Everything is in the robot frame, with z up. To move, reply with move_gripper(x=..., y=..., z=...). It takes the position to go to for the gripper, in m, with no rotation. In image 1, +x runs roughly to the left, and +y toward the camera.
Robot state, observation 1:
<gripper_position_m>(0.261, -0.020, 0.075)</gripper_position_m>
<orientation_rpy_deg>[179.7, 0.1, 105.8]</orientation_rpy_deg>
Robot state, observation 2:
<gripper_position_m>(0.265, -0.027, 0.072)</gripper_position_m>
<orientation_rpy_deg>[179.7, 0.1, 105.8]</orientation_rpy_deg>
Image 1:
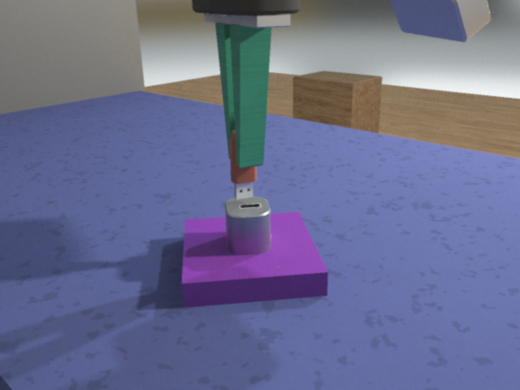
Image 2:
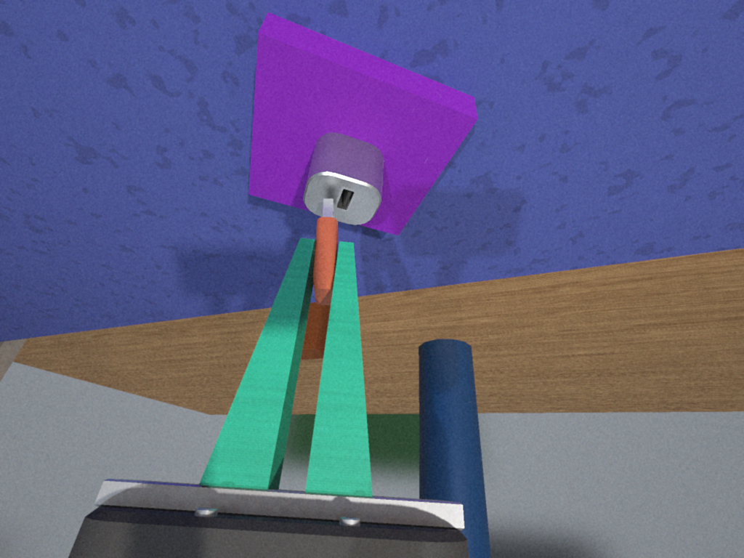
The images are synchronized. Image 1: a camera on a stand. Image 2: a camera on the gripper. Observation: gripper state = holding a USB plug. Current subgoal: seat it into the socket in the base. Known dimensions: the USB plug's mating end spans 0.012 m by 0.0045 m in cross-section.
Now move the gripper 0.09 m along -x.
move_gripper(x=0.175, y=-0.027, z=0.072)
